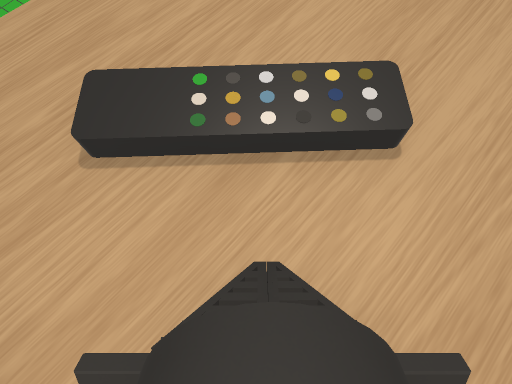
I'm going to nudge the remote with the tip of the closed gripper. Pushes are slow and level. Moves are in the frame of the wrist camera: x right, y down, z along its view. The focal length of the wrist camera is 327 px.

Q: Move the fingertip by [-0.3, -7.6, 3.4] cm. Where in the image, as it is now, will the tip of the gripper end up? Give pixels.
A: [259, 100]

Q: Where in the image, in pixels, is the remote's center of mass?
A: [242, 108]

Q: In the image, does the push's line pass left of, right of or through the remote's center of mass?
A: Right of it

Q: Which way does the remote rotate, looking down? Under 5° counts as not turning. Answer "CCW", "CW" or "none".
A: CCW

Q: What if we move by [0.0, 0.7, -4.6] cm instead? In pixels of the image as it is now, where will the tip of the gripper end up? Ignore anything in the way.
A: [272, 332]

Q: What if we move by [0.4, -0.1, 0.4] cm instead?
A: [275, 260]
